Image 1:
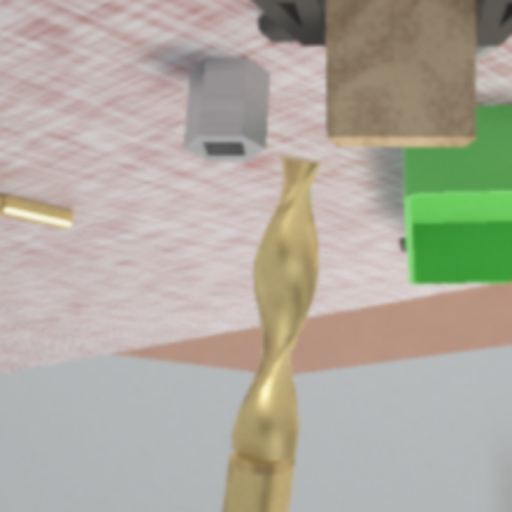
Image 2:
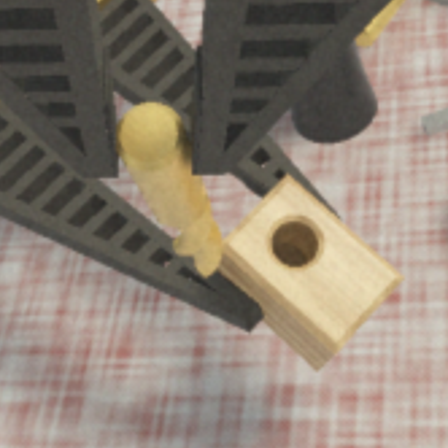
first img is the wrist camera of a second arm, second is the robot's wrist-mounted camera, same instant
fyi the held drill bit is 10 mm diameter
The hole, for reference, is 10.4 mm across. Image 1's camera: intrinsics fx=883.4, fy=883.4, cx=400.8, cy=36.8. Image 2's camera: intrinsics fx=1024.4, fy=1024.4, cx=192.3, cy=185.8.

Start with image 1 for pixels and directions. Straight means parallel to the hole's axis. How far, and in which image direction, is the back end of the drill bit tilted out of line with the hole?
7° to the left
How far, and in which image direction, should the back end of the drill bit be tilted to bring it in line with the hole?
7° to the right
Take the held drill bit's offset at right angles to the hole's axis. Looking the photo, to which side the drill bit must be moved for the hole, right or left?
Right
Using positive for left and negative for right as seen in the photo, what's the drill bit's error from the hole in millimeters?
+16 mm
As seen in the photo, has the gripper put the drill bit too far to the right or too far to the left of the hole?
It has put it too far to the left.
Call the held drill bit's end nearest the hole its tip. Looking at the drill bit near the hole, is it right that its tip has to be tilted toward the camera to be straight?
Yes
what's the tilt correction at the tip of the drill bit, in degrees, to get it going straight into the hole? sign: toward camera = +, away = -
+3°
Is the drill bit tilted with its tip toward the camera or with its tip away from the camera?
It's tilted 3° with its tip away from the camera.
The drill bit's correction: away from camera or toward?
Away from the camera.
